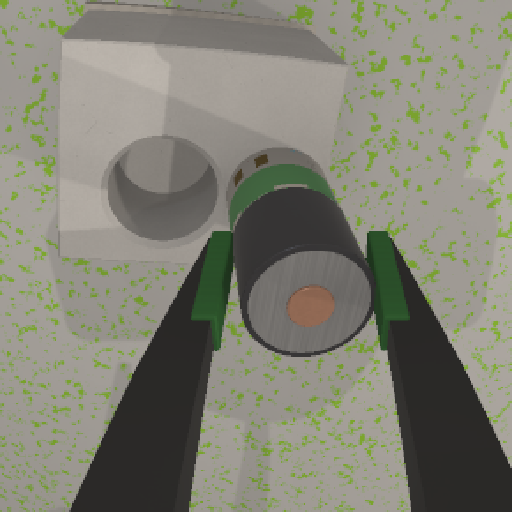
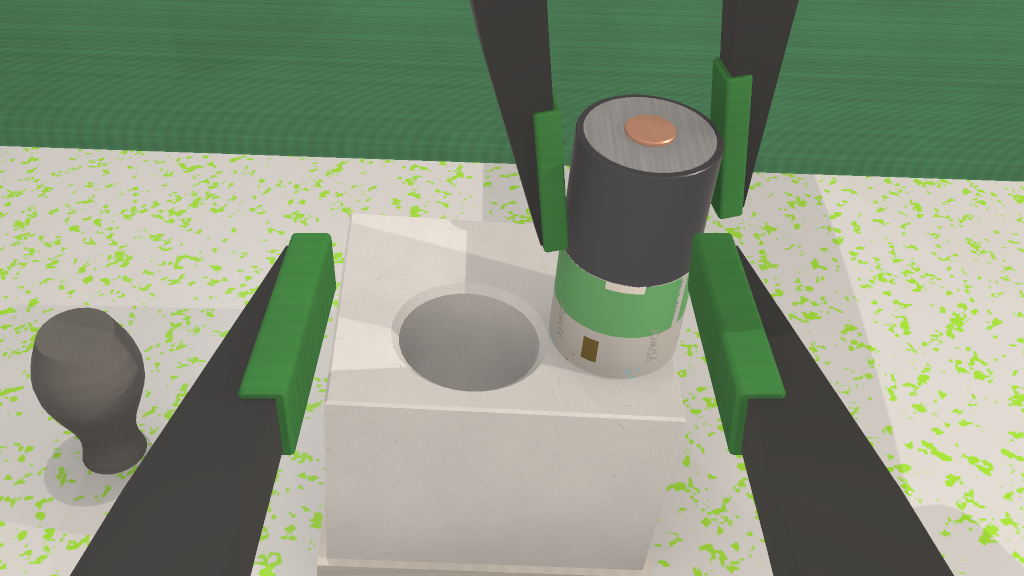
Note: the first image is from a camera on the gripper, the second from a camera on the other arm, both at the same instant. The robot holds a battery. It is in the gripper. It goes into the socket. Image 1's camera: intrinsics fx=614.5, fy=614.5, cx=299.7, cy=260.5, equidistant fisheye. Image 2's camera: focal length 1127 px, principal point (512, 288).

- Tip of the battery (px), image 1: (277, 194)
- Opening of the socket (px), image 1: (162, 194)
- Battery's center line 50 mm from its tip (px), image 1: (302, 279)
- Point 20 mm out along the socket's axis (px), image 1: (161, 224)
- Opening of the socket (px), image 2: (470, 334)
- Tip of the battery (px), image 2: (612, 333)
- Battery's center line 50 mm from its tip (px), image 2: (642, 173)
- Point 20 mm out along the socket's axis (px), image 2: (476, 274)
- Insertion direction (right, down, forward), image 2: [-0.10, 0.75, 0.65]
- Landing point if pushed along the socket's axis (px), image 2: (612, 334)
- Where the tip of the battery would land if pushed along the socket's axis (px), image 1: (277, 194)
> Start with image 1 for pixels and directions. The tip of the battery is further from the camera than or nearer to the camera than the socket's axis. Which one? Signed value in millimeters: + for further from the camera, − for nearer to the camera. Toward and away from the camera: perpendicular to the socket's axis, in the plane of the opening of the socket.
+6.2
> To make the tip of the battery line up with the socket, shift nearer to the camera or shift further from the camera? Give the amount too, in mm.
Nearer, 6.2 mm
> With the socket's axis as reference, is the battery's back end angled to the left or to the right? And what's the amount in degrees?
Left, 1°
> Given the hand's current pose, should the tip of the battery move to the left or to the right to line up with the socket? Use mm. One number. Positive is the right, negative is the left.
-36.2
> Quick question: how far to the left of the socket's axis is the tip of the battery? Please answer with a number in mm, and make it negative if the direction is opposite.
-36.2
